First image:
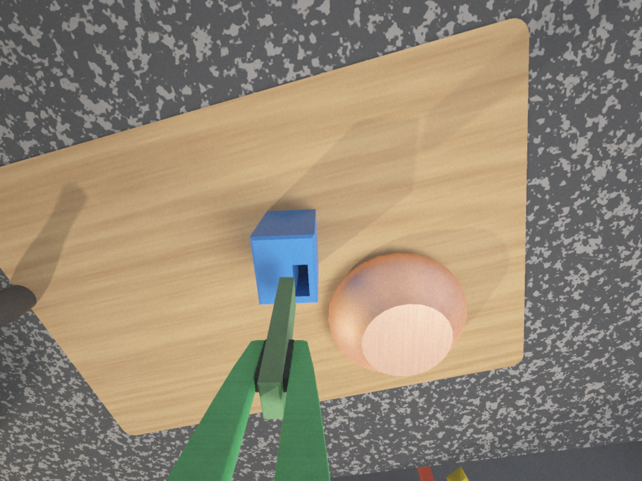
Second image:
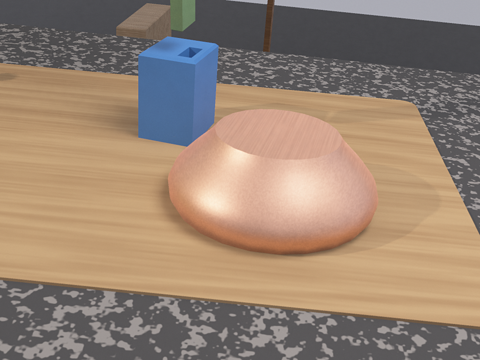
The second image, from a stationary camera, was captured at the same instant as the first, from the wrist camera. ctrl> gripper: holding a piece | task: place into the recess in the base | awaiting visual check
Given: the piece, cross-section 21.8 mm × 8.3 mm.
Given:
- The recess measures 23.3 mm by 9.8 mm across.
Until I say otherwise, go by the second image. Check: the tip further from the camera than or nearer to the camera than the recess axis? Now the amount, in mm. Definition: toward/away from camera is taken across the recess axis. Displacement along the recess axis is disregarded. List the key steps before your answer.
The second image: tip at (183, 26), recess at (190, 52)
The first image: tip at (288, 291), recess at (301, 280)
Let g be the gap along the axis, d the offset away from the second image's camera, and s the offset to the right in the second image
s ≈ -5.4 mm
In the second image it looks 16.8 mm out along the axis: 0.96 g + 0.28 d = 16.8
In the first image it looks 7.1 mm out along the axis: 0.5 g - 0.75 d - 0.43 s = 7.1
Solving: g = 16.2 mm, d = 4.4 mm
Answer: 4.4 mm further

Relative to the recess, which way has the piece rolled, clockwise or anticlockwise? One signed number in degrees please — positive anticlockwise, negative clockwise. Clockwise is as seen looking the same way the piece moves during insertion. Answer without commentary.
-2

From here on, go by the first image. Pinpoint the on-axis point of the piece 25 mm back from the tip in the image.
(283, 322)

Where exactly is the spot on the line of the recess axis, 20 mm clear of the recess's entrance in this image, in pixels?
(299, 298)

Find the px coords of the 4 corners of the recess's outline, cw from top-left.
(292, 265), (307, 264), (309, 296), (295, 296)

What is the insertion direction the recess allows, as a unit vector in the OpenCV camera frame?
[0.00, -0.37, 0.93]

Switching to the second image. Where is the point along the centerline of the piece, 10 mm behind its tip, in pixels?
(183, 11)

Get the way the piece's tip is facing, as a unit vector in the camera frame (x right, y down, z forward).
[-0.04, 0.83, 0.55]

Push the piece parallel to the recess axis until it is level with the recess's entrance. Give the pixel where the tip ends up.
(182, 50)

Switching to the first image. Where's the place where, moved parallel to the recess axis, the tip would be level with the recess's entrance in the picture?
(290, 278)

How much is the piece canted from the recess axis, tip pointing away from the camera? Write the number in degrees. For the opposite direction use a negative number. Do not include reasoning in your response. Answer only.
-6

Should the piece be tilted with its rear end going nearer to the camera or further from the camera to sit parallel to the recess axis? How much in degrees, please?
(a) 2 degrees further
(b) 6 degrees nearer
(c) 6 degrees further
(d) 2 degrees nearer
b
